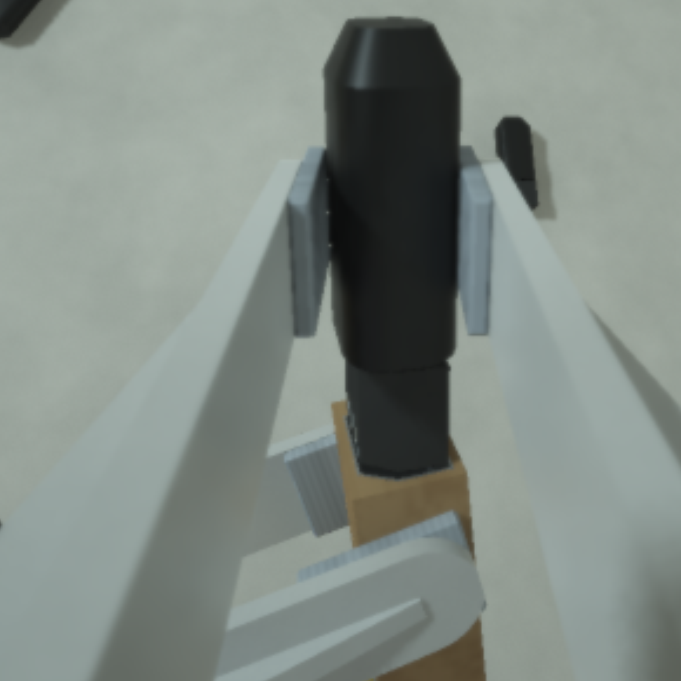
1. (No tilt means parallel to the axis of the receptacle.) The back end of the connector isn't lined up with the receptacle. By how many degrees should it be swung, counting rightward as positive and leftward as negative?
-6°
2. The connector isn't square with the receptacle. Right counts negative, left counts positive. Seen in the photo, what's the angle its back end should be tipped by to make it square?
6°
